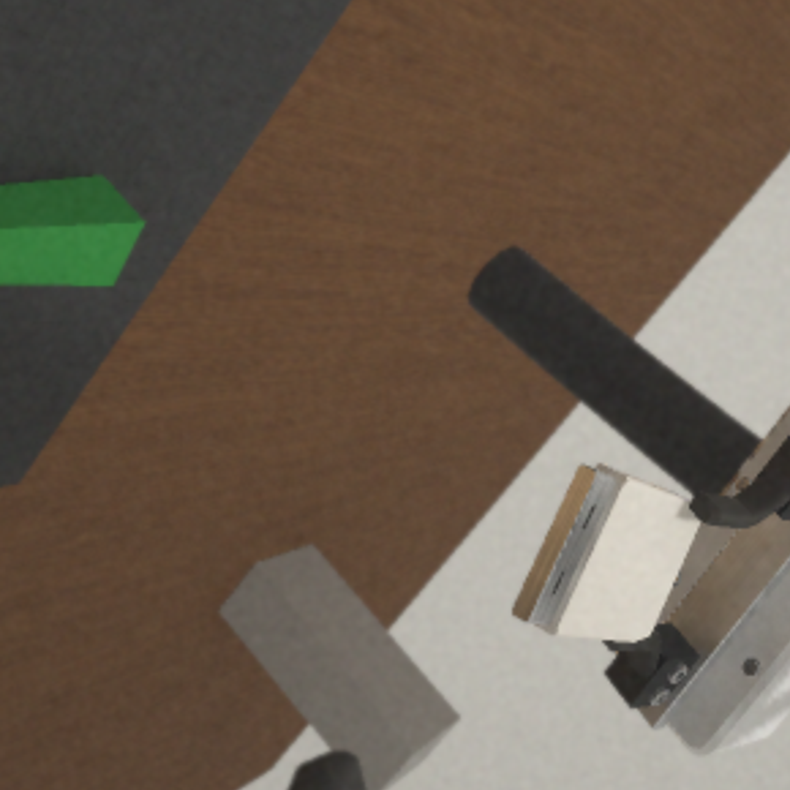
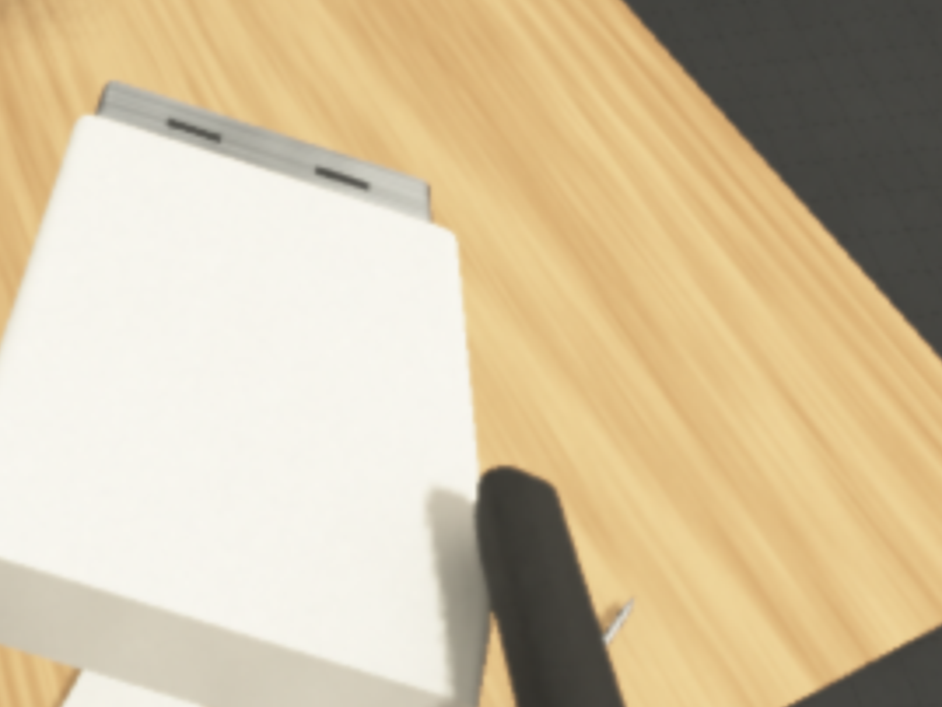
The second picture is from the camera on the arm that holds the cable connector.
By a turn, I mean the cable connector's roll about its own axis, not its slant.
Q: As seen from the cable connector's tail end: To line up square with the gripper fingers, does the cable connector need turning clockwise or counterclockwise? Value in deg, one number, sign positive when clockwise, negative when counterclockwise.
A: -18.4
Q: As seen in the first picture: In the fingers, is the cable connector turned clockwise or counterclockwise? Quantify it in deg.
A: Counterclockwise, 18.4 degrees
